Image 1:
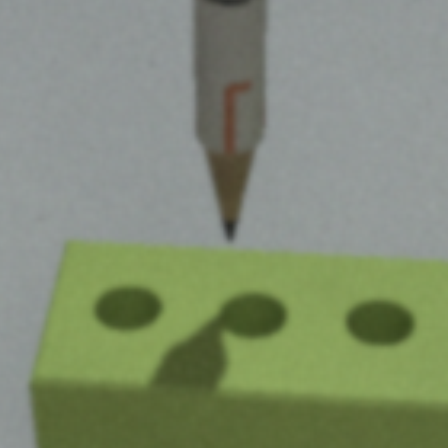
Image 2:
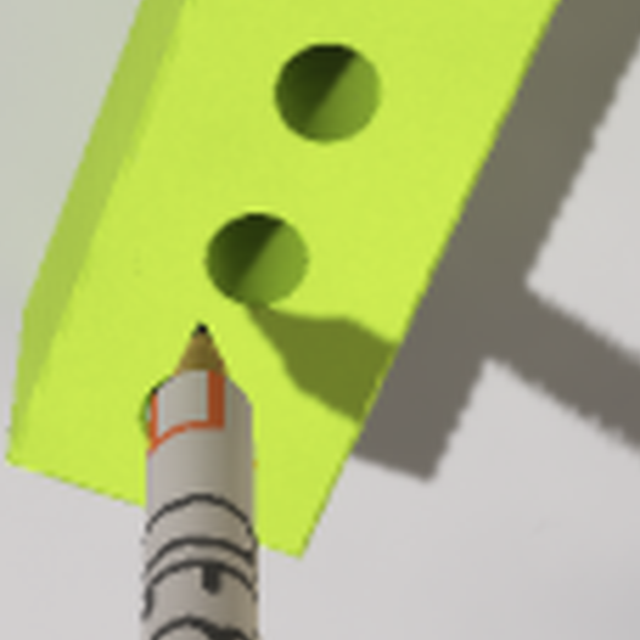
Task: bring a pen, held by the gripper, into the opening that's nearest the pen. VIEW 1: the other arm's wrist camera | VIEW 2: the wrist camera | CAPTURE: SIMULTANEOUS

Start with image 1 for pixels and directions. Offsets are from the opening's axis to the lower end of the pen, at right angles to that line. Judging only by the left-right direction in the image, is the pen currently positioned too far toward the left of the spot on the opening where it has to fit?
Yes
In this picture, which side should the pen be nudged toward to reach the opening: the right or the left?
It should be nudged toward the right.
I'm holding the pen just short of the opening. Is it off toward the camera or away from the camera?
It's off away from the camera.
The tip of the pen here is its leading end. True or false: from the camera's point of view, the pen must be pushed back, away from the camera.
False
